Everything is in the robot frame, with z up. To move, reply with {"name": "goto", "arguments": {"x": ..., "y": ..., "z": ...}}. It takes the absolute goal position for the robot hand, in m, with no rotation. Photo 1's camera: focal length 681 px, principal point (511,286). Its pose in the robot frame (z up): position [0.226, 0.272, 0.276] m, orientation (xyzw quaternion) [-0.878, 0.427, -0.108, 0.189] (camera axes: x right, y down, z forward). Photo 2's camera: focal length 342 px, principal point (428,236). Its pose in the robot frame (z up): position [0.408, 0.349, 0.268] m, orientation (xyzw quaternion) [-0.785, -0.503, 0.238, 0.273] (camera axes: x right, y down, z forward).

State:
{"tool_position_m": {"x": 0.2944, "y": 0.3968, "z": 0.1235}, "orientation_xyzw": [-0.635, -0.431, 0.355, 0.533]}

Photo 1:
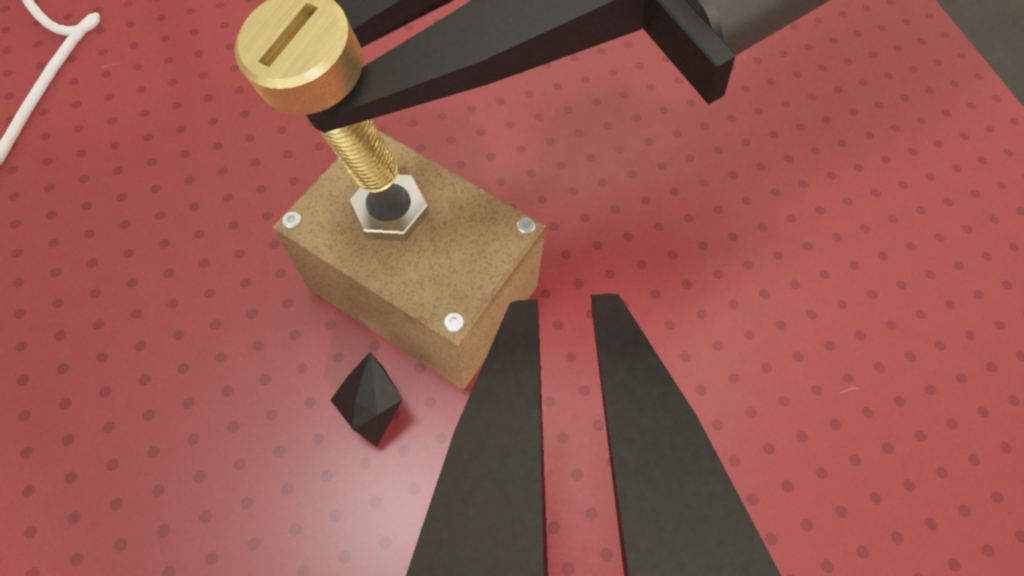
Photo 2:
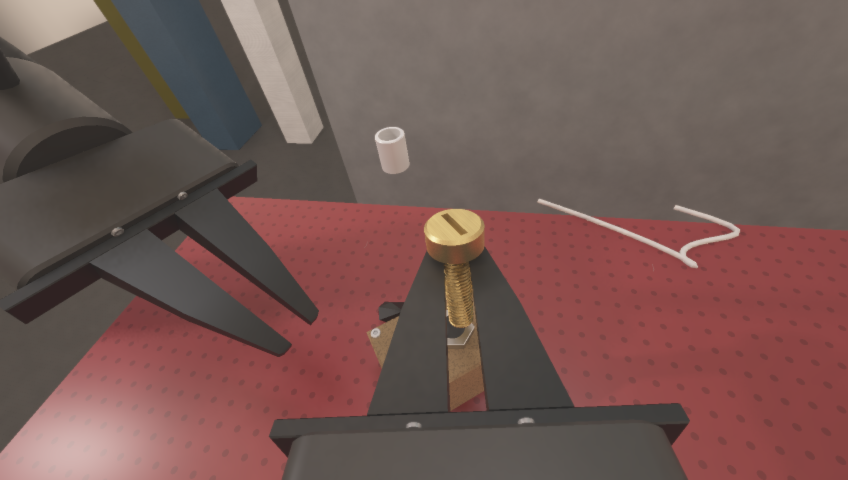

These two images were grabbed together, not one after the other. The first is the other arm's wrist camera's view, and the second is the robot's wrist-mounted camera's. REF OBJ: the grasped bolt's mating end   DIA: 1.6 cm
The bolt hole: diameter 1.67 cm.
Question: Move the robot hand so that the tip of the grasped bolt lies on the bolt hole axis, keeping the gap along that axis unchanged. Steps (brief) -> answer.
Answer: Now at {"x": 0.2944, "y": 0.3968, "z": 0.1235}
Move by {"x": -0.0024, "y": -0.0056, "z": 0.0000}
x: 0.2944 - 0.0024 = 0.2920
y: 0.3968 - 0.0056 = 0.3912
z: 0.1235 + 0.0000 = 0.1235
Answer: {"name": "goto", "arguments": {"x": 0.2920, "y": 0.3912, "z": 0.1235}}
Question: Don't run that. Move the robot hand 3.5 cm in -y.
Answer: {"name": "goto", "arguments": {"x": 0.2944, "y": 0.3618, "z": 0.1235}}
